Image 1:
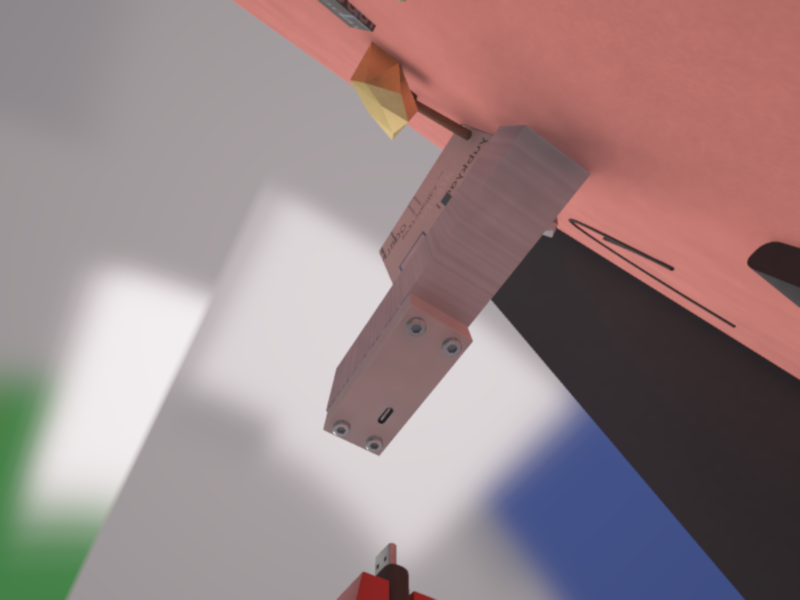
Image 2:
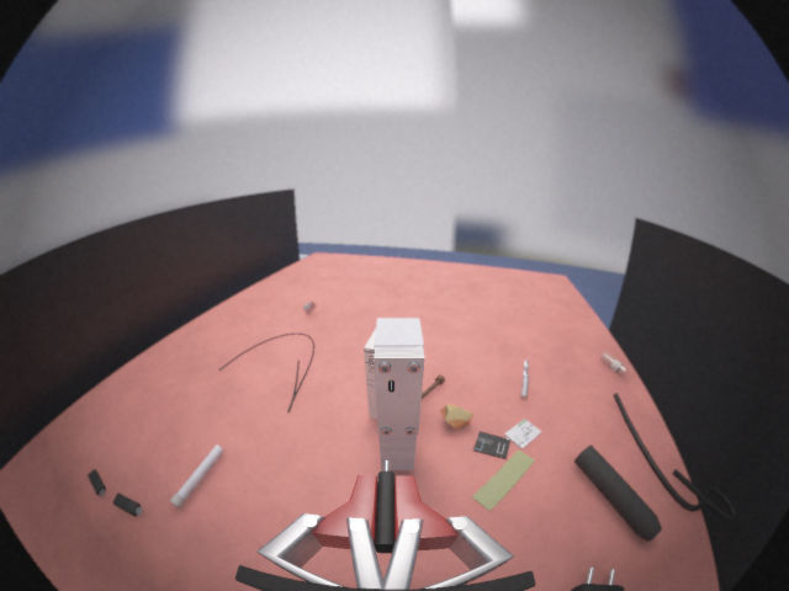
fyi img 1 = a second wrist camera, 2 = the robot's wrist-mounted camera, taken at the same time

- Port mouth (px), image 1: (385, 415)
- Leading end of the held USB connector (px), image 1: (385, 551)
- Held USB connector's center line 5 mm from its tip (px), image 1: (385, 571)
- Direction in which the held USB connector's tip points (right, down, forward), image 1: [0.00, -0.40, 0.92]
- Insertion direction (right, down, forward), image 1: [0.00, -0.40, 0.92]
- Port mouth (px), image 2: (391, 386)
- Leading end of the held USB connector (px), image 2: (387, 464)
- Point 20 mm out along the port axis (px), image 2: (391, 412)
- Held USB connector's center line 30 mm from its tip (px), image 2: (385, 530)
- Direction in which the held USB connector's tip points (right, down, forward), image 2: [0.00, -0.40, 0.92]
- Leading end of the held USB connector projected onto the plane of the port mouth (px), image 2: (388, 386)
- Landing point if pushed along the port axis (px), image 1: (388, 417)
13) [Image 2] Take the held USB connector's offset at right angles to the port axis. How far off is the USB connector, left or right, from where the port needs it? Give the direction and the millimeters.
1 mm left
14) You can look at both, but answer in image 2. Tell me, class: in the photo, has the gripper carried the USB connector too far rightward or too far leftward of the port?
It has carried it too far leftward.
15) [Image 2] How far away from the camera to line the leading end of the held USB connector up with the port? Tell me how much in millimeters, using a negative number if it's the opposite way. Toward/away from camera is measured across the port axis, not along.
0
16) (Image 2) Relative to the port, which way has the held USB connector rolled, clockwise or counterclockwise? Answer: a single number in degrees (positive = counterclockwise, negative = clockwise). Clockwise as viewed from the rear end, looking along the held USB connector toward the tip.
0
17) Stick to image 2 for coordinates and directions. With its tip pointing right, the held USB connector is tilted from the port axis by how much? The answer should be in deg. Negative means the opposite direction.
0
